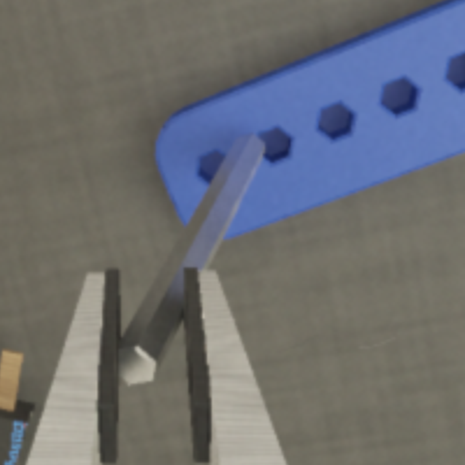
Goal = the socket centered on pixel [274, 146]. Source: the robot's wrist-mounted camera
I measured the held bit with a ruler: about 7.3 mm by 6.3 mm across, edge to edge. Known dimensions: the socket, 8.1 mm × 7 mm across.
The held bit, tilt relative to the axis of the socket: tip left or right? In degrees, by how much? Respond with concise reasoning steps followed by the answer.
Tip at [250, 147]
50 mm back along its center line: [192, 255]
If it were straight, that would be at [250, 206]
The difference has a component of 56.0 px left
At about 5.88 px/mm, that's 56.0 / 5.88 = 9.5 mm
Its tail end leans asin(9.5 / 50) = 11° that way, so its tip points right
Answer: right, 11°
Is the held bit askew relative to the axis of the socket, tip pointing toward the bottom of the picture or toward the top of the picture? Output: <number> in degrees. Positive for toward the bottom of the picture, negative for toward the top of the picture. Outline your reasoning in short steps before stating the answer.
Tip at [250, 147]
50 mm back along its center line: [192, 255]
If it were straight, that would be at [250, 206]
The difference has a component of 53.8 px toward the bottom of the picture
At about 5.6 px/mm, that's 53.8 / 5.6 = 9.6 mm
Its tail end leans asin(9.6 / 50) = 11° that way, so its tip points toward the top of the picture
Answer: -11
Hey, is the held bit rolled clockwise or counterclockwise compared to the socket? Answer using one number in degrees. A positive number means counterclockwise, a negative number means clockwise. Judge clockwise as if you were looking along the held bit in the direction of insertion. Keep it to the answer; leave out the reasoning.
-3
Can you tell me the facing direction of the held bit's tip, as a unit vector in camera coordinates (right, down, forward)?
[0.33, -0.47, 0.82]
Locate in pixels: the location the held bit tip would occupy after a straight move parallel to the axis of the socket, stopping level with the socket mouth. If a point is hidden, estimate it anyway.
[250, 145]
